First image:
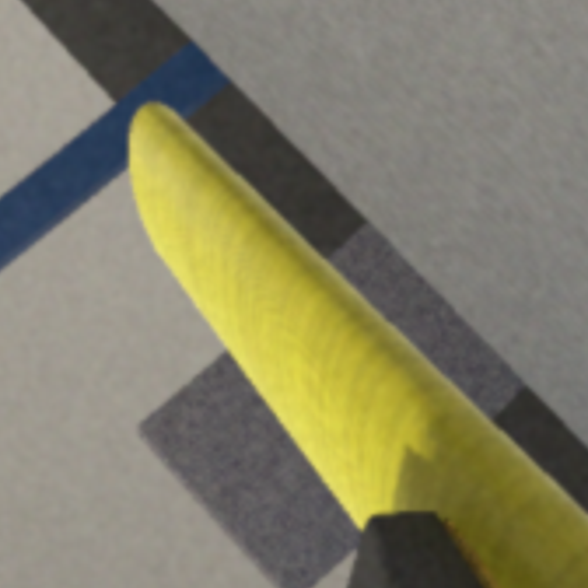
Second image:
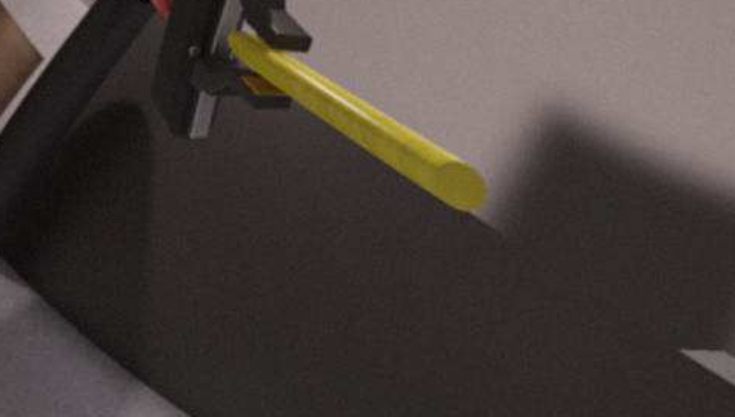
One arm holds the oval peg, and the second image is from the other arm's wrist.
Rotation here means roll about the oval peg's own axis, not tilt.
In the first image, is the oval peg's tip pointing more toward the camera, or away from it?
away
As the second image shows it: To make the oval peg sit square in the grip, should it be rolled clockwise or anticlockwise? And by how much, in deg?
anticlockwise, 25.0°
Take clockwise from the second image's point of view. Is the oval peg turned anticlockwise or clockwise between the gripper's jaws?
clockwise
